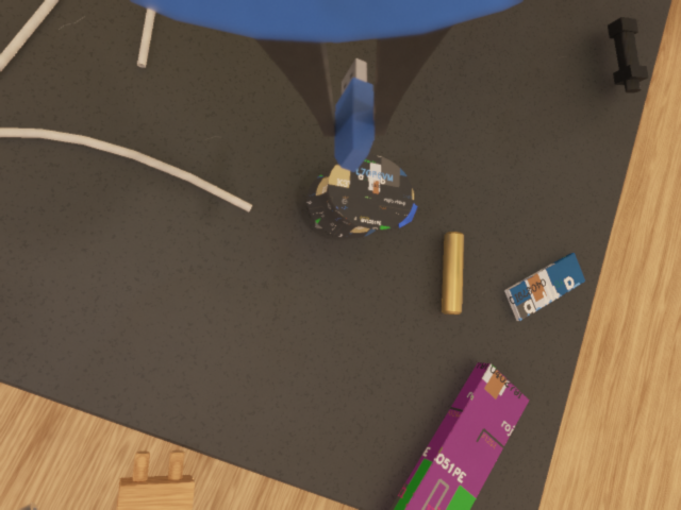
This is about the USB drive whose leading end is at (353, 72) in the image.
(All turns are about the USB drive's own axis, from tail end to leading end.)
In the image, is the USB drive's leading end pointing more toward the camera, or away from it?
away

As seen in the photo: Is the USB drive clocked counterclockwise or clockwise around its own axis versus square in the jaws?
clockwise

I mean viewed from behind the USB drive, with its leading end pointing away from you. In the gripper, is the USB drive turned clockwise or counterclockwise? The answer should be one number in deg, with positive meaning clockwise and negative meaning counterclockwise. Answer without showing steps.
28

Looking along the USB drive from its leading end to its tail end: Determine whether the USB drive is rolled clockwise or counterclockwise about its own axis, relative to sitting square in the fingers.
counterclockwise
